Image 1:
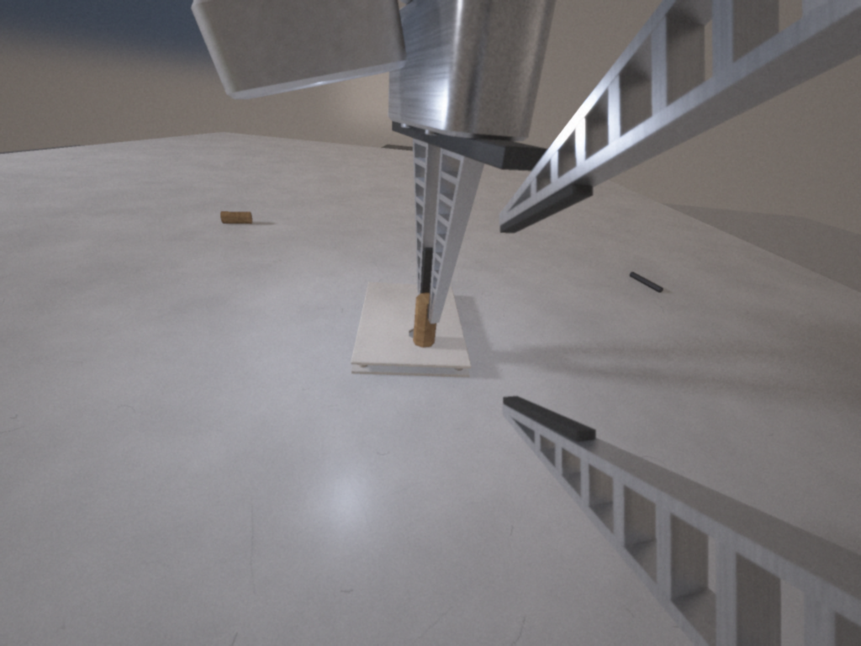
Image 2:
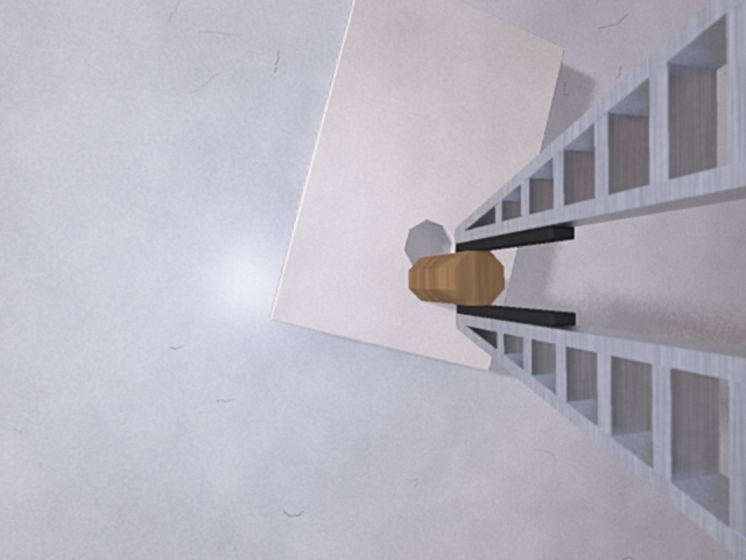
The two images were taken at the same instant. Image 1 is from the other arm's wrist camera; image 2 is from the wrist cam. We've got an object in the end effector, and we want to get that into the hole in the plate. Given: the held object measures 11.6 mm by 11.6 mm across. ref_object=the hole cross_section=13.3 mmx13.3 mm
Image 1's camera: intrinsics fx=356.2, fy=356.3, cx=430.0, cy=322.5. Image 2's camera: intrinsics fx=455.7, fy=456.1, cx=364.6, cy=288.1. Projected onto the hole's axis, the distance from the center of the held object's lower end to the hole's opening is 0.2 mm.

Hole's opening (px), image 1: (420, 333)
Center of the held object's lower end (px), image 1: (423, 341)
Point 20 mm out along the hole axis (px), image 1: (422, 303)
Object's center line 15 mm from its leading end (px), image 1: (425, 319)
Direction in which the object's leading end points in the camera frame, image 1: [-0.09, 0.85, 0.52]
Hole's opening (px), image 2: (430, 246)
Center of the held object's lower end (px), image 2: (428, 279)
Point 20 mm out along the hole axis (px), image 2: (464, 240)
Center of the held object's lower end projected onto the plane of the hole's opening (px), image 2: (428, 279)
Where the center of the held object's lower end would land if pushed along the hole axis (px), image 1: (423, 341)

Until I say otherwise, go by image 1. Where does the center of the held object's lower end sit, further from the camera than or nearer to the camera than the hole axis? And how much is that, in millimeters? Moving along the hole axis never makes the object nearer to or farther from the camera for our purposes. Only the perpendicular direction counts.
8.4 mm nearer

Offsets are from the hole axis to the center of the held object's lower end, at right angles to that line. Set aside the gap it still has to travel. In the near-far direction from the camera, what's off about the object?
It's too near the camera.

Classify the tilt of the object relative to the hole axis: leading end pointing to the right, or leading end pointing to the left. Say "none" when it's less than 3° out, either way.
none
